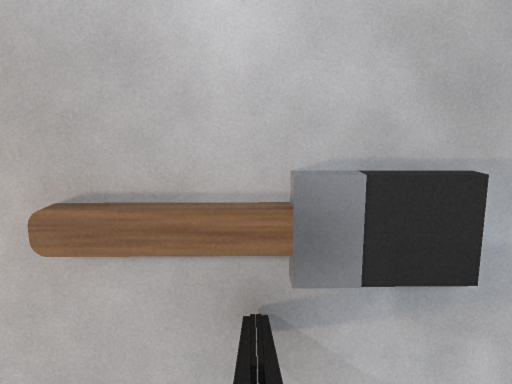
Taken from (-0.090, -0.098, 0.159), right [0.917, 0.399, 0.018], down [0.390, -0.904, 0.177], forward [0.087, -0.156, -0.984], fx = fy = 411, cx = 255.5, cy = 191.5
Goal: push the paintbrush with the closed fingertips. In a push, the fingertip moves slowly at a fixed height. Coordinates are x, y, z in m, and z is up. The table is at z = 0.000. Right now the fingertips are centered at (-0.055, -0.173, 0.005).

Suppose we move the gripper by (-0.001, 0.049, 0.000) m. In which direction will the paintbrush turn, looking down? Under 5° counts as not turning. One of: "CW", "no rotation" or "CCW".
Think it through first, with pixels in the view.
The push goes from (255, 326) to (304, 216).
In the view, it goes mostly up.
The center of mass is at (296, 228).
The push's line passes through the center of mass.
Pushing up, through the center of mass, slides it with almost no turn.
Answer: no rotation
